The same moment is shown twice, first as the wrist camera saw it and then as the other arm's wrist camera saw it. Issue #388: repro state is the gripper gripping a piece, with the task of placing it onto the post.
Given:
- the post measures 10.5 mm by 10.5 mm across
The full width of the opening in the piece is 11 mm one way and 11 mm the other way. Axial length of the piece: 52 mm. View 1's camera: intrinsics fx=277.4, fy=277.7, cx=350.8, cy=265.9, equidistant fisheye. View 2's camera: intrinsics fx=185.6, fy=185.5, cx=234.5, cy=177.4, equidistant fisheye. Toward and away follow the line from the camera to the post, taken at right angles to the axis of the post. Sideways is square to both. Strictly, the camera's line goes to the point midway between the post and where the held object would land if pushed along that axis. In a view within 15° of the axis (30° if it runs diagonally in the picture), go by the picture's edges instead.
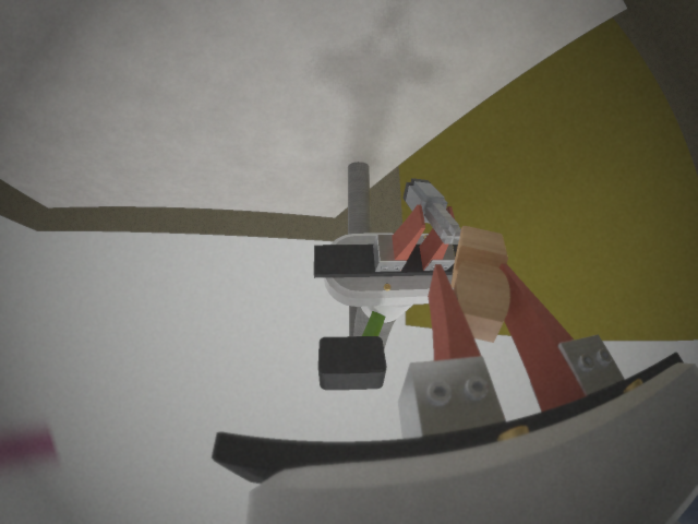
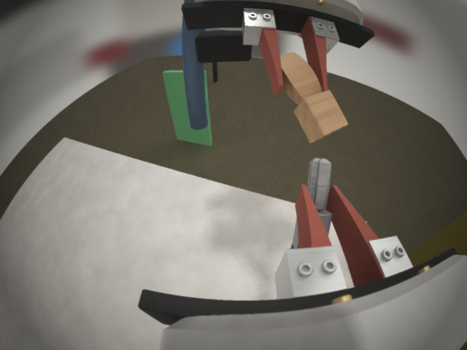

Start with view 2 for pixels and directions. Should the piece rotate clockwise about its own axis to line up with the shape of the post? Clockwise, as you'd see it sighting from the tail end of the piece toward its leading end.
Yes
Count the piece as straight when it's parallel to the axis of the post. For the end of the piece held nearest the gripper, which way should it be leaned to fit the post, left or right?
right
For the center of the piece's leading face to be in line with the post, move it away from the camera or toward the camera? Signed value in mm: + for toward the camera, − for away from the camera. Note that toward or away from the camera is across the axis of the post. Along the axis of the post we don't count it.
4.7
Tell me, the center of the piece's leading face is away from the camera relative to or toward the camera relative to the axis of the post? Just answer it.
Away
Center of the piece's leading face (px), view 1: [478, 248]
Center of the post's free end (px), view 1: [453, 236]
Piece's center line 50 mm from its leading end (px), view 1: [478, 324]
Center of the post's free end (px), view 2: [320, 158]
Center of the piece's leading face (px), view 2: [328, 134]
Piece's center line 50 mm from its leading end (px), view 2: [284, 59]
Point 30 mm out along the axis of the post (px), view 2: [322, 102]
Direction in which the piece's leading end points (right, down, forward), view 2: [0.43, 0.90, -0.02]
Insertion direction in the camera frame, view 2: [-0.08, 0.99, 0.08]
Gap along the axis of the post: 13.8 mm
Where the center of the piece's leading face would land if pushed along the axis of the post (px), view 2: [327, 159]
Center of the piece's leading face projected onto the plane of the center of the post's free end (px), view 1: [464, 232]
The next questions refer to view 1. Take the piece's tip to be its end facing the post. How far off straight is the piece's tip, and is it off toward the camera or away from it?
26°, away from the camera
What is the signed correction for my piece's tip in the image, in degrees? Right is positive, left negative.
-16°
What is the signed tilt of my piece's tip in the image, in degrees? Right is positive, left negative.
16°
